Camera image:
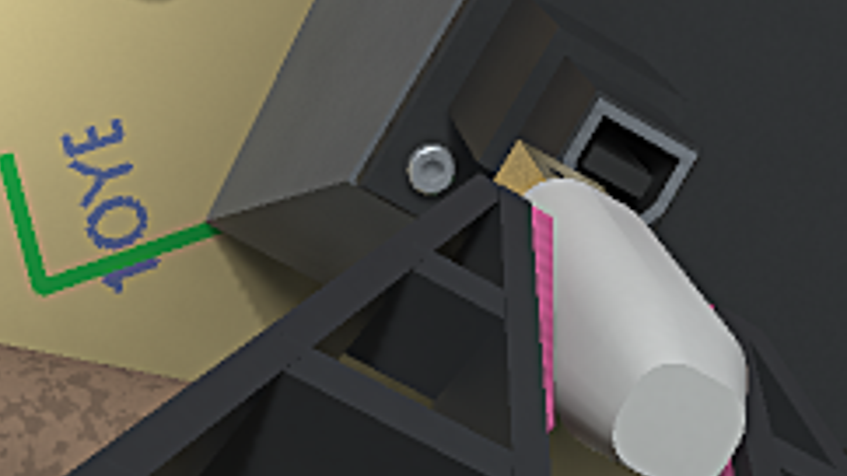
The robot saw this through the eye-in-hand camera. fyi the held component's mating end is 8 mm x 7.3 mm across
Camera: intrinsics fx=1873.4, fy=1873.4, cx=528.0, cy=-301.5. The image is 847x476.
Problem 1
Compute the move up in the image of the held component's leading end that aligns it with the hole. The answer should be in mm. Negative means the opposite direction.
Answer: -3
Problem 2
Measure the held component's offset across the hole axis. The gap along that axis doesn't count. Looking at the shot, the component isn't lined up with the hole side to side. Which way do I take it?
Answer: Right
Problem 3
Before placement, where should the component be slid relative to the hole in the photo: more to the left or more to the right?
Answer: It should be slid more to the right.
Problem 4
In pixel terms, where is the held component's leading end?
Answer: (535, 201)
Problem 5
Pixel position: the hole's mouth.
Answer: (620, 174)
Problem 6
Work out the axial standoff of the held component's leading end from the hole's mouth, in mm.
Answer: 15 mm
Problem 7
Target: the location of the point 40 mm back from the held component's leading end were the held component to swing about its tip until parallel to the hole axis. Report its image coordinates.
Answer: (676, 419)
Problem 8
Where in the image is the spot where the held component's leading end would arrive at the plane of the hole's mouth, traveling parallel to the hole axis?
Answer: (499, 145)
